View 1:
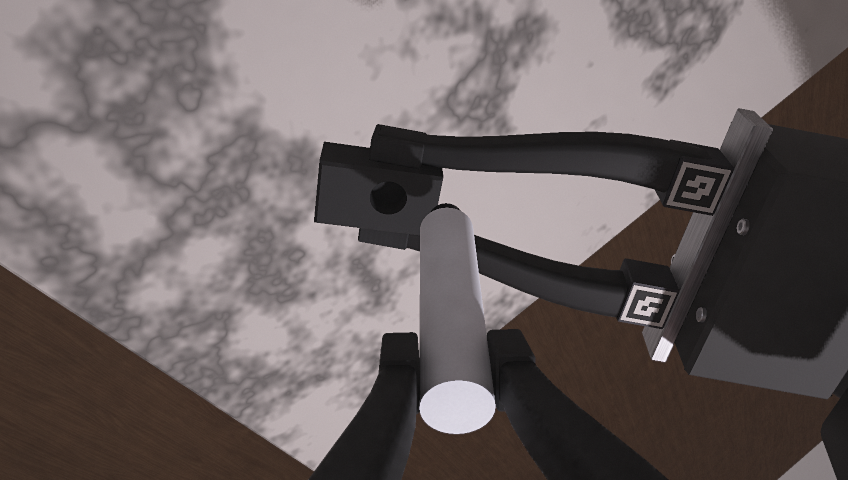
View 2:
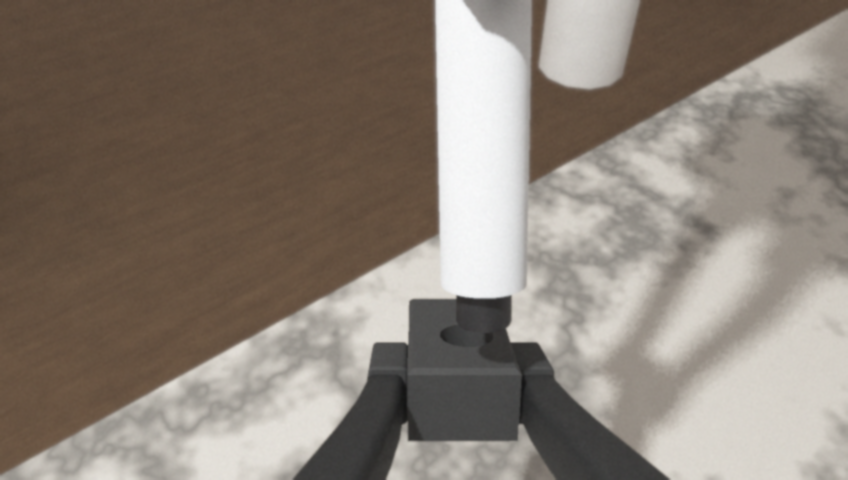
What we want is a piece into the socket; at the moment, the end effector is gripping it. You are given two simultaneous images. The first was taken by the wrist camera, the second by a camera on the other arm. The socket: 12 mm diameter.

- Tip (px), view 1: (445, 217)
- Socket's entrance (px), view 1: (388, 198)
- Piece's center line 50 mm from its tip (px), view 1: (452, 321)
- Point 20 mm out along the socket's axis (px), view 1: (387, 229)
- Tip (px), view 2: (483, 322)
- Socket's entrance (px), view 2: (466, 335)
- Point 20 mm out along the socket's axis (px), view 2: (469, 248)
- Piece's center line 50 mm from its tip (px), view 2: (483, 49)
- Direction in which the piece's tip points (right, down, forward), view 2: [0.02, 0.97, 0.26]
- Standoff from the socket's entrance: 10.7 mm
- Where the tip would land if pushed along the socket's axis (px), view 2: (482, 373)
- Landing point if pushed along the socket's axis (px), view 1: (443, 200)

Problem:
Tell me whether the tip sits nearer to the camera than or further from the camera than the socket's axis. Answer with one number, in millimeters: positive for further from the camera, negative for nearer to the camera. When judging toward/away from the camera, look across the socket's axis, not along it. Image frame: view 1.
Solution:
+2.1

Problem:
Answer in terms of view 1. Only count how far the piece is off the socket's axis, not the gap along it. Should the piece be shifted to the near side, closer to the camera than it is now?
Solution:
Yes

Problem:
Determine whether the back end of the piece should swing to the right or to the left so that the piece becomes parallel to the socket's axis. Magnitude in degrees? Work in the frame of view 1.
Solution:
Right, 2 deg

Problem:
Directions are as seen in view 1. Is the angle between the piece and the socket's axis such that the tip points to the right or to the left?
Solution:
Right

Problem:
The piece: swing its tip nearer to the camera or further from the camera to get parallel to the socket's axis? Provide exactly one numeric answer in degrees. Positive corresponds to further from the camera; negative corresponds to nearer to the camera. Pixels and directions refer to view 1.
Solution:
+1

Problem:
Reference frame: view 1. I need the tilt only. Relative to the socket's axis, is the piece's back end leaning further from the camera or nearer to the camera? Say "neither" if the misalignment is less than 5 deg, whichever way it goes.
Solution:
neither

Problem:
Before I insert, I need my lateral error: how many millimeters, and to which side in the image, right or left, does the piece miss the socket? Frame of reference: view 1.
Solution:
17.7 mm, right

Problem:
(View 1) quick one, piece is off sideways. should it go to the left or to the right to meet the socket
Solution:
to the left

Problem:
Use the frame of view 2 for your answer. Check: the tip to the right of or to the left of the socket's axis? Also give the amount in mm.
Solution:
Right, 3.4 mm
